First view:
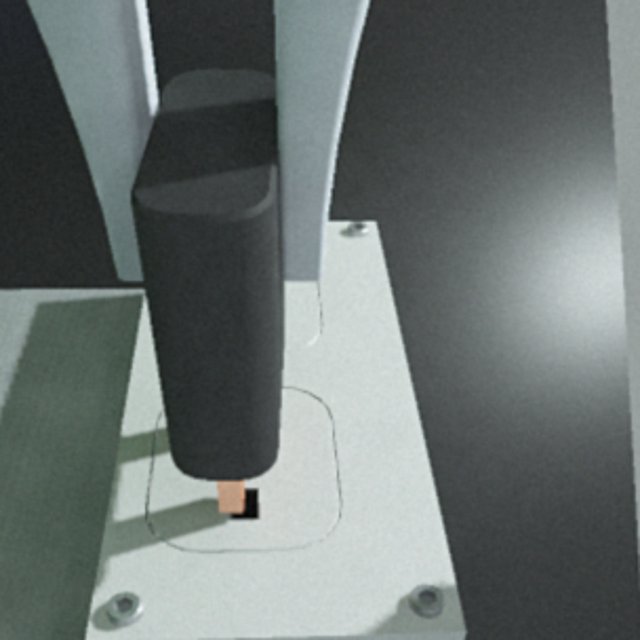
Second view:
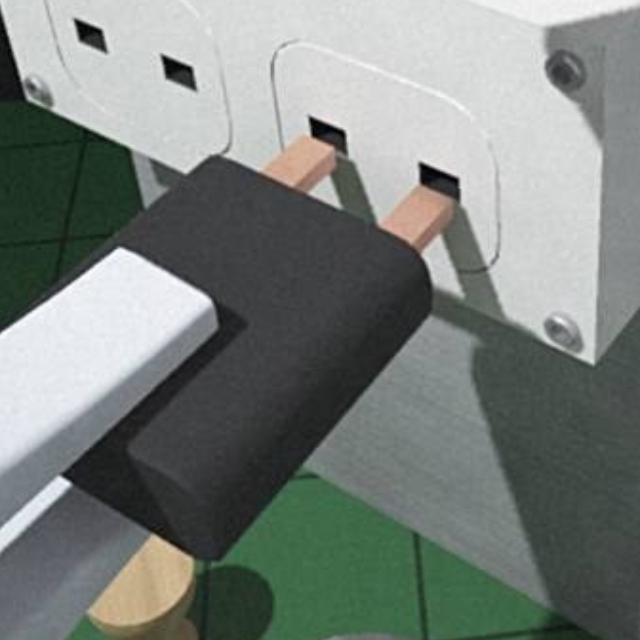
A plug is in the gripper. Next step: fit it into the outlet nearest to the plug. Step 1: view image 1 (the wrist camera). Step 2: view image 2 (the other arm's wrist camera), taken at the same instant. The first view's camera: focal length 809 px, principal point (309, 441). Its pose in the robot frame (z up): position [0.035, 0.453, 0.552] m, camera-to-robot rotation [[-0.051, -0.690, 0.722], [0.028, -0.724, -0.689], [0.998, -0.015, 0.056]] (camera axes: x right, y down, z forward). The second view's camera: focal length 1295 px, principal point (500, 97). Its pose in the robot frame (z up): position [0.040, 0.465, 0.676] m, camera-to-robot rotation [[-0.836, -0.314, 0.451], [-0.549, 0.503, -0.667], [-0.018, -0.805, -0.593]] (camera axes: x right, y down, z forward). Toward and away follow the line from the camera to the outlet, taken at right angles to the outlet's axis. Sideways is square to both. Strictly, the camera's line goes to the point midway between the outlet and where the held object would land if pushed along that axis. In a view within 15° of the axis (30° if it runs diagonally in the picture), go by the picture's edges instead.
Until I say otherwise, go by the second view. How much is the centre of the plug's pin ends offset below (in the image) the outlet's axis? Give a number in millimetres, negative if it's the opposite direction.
1

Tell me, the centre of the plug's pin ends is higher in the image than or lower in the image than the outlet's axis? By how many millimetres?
1 mm lower

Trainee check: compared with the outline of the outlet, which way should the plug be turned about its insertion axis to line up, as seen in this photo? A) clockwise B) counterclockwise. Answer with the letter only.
B

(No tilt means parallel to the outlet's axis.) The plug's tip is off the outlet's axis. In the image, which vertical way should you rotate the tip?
Down

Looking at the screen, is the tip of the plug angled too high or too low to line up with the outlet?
Too high

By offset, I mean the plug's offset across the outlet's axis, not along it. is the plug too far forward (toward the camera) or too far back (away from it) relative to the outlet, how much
too far back, 1 mm

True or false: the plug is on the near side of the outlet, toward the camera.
False

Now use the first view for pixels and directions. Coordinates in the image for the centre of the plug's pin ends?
(237, 455)

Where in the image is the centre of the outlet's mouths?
(244, 460)

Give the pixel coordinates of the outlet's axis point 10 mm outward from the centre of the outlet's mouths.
(243, 421)

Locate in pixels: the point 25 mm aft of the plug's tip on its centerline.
(229, 352)

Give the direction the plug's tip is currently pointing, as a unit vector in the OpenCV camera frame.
[-0.02, 0.69, 0.72]

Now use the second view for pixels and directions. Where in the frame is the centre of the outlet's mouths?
(382, 159)

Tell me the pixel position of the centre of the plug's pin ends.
(377, 173)

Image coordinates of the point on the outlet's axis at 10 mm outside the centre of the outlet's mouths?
(342, 194)

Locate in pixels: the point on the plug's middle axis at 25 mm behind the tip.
(277, 272)

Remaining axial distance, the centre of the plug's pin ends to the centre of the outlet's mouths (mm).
2 mm

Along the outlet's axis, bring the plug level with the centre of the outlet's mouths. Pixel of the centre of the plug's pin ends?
(385, 166)

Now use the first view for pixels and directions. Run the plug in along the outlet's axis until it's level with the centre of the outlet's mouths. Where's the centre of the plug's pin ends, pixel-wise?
(237, 462)

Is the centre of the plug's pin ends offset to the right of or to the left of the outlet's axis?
left

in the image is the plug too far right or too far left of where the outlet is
too far left
